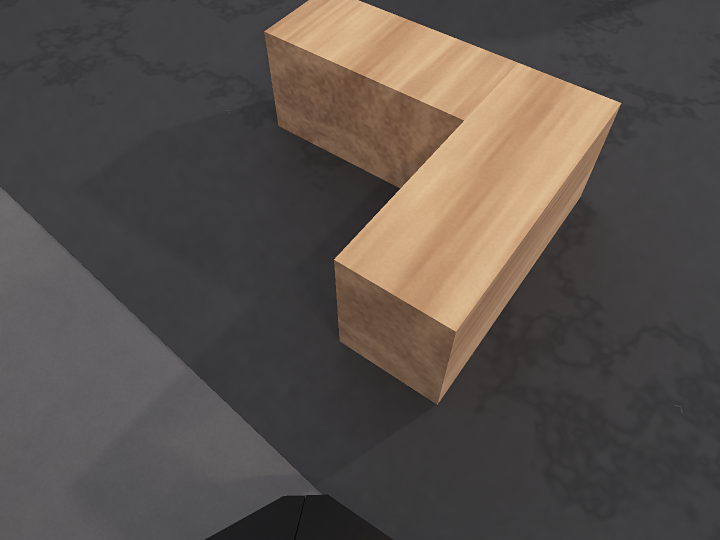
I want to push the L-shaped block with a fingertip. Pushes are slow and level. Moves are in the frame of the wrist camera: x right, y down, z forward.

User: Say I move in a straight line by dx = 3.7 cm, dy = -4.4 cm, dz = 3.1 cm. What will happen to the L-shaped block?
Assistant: It slides, and turns counterclockwise by about 15° (seen from above).

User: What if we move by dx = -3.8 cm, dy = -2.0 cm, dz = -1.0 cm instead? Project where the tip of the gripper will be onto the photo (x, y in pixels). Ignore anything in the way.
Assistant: (80, 438)

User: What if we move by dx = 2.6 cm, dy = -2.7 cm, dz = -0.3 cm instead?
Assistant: (445, 394)
